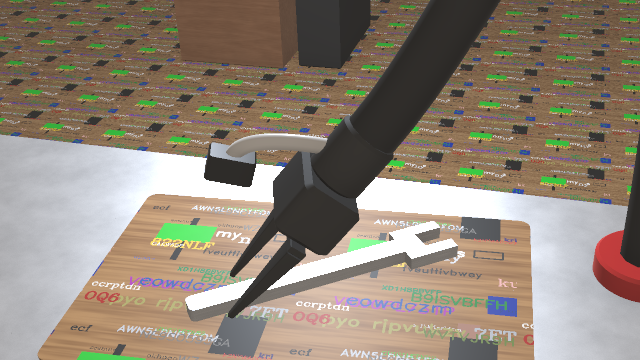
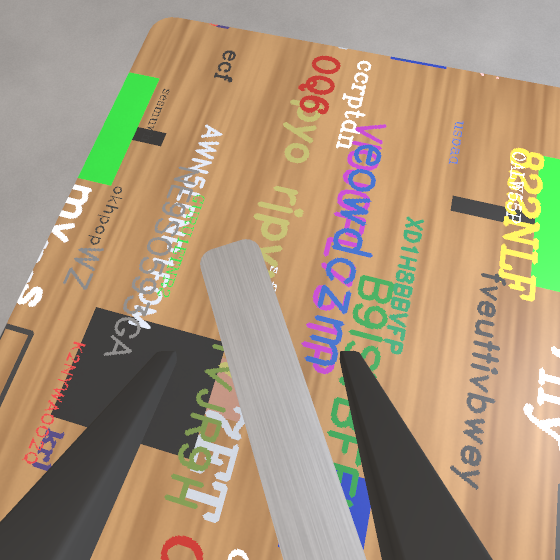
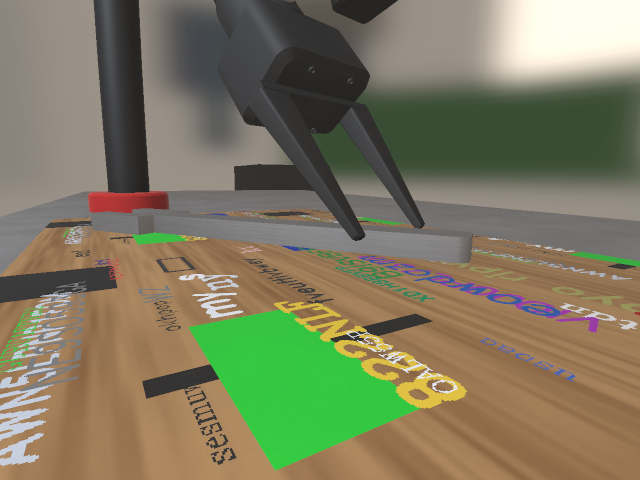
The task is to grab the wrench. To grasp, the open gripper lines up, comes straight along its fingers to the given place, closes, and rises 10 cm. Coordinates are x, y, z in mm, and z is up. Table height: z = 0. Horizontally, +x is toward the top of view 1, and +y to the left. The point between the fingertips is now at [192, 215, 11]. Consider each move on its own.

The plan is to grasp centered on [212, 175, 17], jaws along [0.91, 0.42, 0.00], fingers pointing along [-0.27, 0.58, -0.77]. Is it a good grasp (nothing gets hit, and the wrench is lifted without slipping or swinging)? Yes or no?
No

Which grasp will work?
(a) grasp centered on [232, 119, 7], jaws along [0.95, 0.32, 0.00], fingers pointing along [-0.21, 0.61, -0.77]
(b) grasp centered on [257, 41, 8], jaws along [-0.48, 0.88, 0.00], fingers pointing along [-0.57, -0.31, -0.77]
(a)

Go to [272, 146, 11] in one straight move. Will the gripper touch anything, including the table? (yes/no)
yes

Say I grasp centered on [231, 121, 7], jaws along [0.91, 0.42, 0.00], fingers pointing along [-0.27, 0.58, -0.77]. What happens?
It's held firmly, and lifts cleanly.

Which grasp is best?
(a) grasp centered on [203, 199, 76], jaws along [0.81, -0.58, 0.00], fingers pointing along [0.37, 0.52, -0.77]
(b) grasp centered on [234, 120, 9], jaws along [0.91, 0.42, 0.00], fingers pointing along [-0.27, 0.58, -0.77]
(b)

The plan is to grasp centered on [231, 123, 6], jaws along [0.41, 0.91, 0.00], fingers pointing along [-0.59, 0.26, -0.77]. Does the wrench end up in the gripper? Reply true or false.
false
